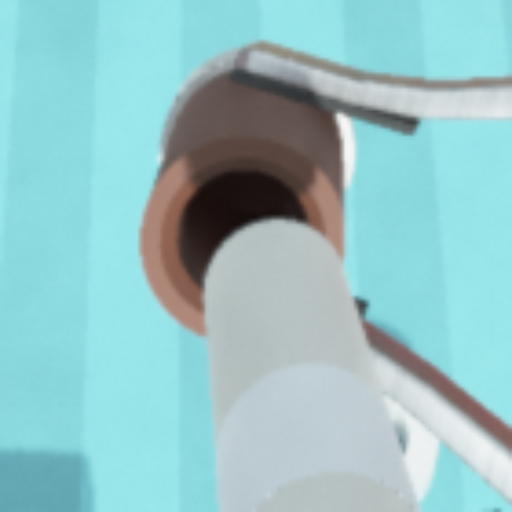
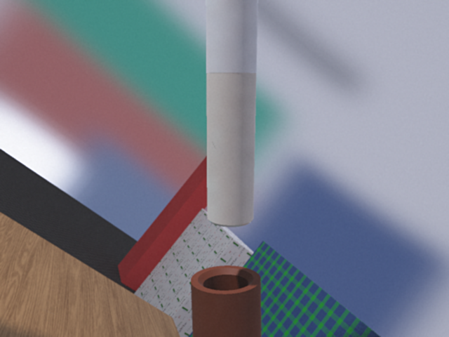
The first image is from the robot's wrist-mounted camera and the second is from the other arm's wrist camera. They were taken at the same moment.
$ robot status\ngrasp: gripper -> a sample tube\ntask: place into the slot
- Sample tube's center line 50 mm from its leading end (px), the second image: (231, 79)
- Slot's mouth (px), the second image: (225, 278)
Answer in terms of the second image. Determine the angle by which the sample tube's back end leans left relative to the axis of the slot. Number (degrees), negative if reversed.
-2
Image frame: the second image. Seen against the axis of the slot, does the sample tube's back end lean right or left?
Right
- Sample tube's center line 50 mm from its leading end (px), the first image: (305, 447)
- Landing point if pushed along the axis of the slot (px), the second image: (231, 283)
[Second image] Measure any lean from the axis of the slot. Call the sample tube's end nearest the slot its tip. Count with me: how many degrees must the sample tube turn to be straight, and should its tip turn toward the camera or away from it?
5 degrees, toward the camera.
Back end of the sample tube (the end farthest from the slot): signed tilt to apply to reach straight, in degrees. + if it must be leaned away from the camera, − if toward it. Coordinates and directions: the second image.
5°
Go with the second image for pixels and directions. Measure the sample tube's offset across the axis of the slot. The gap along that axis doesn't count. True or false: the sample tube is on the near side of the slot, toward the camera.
True
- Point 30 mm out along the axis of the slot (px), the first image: (231, 313)
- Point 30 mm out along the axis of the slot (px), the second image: (223, 201)
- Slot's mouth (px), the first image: (242, 240)
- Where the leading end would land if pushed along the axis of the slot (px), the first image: (280, 233)
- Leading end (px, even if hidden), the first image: (275, 289)
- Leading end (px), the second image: (230, 219)
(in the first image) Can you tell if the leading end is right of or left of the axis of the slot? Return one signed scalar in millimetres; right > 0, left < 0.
4.7
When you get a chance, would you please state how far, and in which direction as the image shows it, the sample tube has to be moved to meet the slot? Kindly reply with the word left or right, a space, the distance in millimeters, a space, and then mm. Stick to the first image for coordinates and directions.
left 4.7 mm
